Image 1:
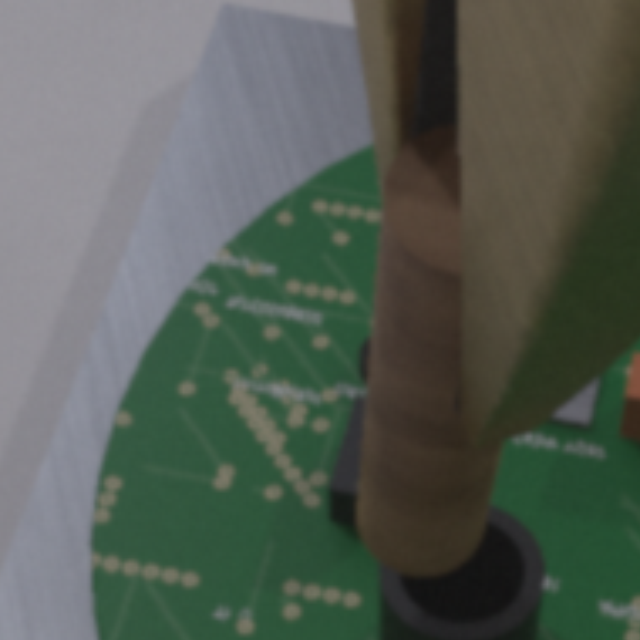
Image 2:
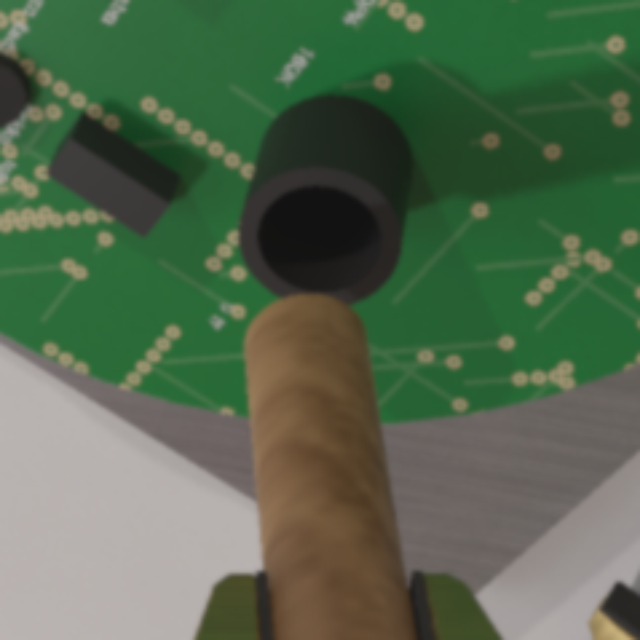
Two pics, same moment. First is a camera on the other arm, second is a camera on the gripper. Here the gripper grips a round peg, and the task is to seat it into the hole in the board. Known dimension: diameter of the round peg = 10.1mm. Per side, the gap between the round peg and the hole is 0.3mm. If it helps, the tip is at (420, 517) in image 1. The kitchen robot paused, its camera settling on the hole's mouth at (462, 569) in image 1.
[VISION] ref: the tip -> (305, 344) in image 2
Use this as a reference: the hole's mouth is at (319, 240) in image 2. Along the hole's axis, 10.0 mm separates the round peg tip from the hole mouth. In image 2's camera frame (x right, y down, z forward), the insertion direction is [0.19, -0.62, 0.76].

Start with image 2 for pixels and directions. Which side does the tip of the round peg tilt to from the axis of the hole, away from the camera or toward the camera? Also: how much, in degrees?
0°
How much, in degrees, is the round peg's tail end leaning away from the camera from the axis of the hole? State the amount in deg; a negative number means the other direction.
0
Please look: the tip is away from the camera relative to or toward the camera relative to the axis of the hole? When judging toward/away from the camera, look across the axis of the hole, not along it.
Away
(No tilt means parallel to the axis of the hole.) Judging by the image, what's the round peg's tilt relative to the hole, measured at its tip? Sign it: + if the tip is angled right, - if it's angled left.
-11°
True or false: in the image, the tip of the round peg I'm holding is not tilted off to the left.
False
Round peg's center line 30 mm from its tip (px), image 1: (449, 334)
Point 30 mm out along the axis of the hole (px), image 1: (477, 342)
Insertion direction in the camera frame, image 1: [-0.06, 0.50, 0.86]
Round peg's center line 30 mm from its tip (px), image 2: (336, 595)
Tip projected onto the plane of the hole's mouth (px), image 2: (318, 279)
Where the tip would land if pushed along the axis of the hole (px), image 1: (418, 584)
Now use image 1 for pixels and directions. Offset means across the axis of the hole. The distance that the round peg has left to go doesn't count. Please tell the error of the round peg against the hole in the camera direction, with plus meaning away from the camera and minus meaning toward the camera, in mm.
-1.7 mm
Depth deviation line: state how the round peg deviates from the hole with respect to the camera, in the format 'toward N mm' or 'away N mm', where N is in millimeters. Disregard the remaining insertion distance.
toward 1.7 mm
